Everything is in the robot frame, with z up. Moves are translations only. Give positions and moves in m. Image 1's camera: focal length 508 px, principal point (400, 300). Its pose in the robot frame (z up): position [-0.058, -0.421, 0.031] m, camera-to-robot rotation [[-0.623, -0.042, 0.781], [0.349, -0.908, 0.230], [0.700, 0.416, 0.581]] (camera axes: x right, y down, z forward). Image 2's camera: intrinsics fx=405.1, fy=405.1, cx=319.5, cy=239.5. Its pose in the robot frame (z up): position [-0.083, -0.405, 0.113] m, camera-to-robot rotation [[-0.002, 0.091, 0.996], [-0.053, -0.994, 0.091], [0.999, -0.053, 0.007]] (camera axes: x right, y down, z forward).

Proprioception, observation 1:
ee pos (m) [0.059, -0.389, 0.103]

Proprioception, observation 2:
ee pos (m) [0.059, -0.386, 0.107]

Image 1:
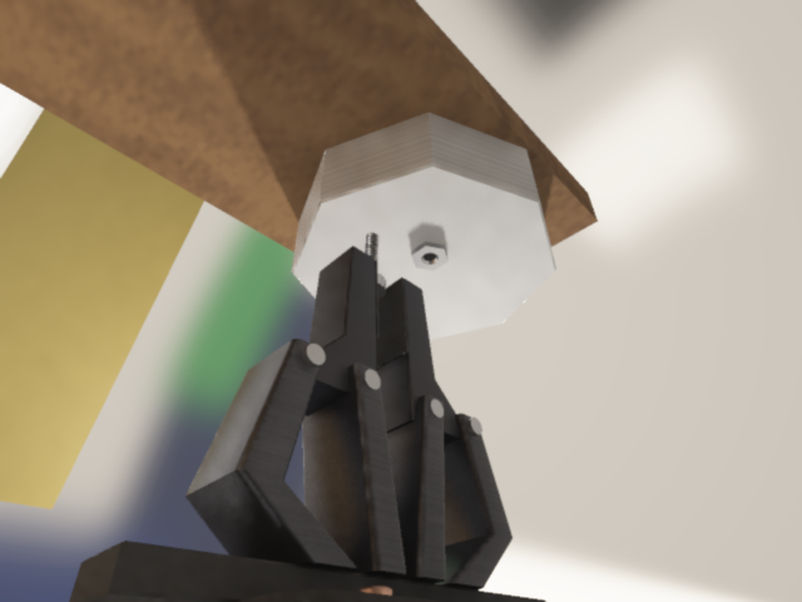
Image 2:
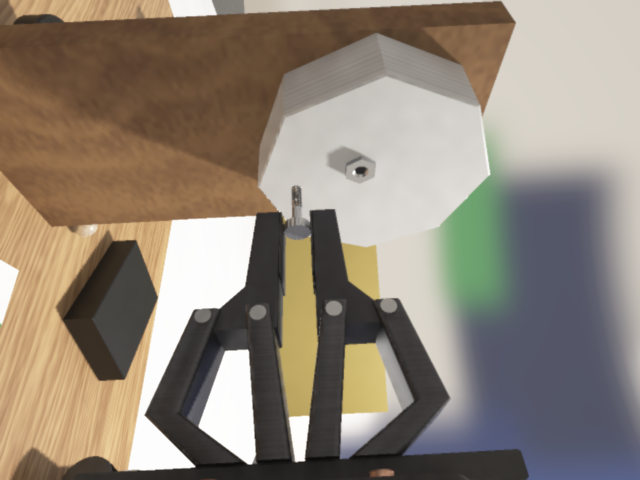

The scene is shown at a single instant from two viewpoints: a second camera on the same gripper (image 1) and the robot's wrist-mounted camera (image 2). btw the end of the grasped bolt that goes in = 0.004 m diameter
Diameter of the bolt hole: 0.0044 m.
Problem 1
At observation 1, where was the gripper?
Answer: [0.059, -0.389, 0.103]
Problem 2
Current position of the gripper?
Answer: [0.059, -0.386, 0.107]
